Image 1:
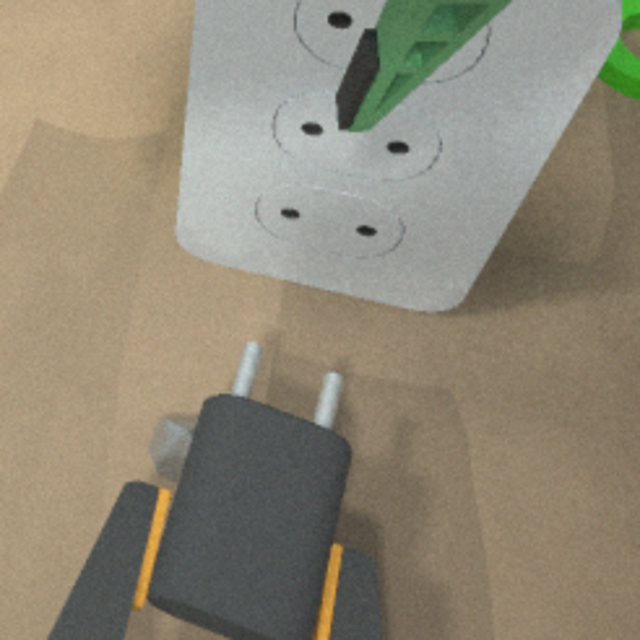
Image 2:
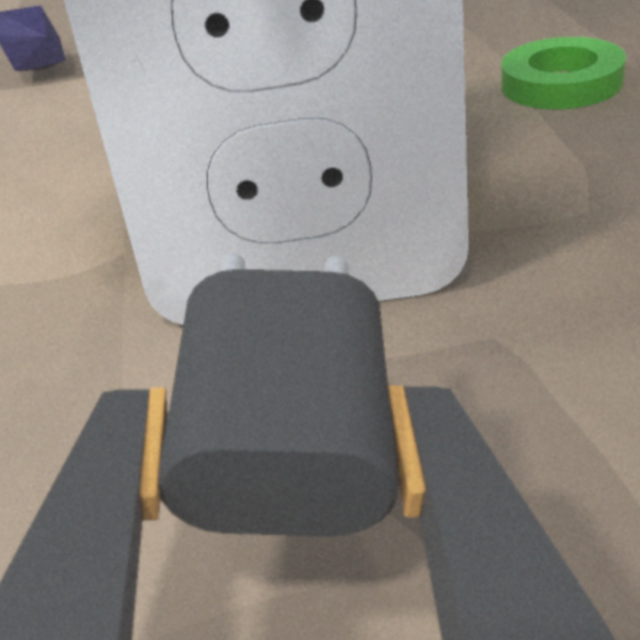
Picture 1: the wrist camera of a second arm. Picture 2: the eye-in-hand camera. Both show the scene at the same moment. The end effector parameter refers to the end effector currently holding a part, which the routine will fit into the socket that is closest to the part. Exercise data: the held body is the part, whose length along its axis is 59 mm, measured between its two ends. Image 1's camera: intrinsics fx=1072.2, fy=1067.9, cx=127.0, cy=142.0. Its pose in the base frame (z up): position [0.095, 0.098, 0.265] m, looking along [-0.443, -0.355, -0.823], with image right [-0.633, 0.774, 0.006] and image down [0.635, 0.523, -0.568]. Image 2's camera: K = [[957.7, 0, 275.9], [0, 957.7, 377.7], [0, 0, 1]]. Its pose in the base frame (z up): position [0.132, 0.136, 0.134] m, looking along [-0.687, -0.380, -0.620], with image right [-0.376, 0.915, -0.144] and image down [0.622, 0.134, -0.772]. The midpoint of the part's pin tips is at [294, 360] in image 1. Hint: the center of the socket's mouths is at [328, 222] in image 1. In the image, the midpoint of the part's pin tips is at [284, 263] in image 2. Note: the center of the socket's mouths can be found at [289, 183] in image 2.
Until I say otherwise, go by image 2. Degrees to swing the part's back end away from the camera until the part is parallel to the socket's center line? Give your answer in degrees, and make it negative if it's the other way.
-1
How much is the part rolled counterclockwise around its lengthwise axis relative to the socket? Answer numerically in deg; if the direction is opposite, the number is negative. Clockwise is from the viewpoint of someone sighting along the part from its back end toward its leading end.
-9
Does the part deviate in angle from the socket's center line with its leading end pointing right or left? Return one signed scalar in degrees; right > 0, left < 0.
3
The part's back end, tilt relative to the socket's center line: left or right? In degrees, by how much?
left, 3°
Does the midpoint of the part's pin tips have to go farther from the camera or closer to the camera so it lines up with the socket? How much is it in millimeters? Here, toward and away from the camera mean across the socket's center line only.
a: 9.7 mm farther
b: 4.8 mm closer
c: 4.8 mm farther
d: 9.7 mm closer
c
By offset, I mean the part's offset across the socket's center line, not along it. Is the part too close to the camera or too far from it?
Too close
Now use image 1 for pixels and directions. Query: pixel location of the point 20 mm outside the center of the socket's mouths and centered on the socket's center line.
[315, 292]
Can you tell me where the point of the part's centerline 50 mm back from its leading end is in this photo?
[235, 584]
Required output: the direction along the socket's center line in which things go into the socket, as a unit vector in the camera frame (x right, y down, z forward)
[0.26, -0.79, 0.55]
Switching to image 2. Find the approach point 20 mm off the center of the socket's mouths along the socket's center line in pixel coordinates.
[293, 229]
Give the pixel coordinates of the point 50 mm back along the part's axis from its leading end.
[278, 451]
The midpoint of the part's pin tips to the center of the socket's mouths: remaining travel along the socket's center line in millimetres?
40.6 mm
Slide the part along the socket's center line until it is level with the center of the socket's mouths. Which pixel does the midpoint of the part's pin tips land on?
[277, 164]
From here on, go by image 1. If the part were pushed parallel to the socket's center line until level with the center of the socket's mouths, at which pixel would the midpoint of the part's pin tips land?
[323, 210]
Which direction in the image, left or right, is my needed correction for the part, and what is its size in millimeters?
Right, 1.7 mm
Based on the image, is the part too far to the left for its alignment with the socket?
Yes
